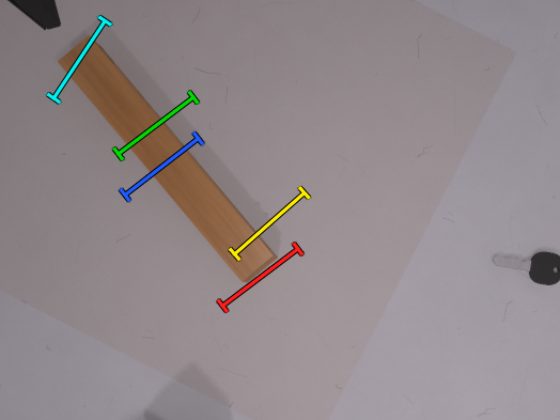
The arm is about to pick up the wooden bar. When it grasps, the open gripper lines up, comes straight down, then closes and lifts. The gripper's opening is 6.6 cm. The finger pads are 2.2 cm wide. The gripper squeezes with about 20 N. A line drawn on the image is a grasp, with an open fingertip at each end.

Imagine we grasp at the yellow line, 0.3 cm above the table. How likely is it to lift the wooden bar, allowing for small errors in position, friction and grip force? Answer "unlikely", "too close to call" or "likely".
unlikely
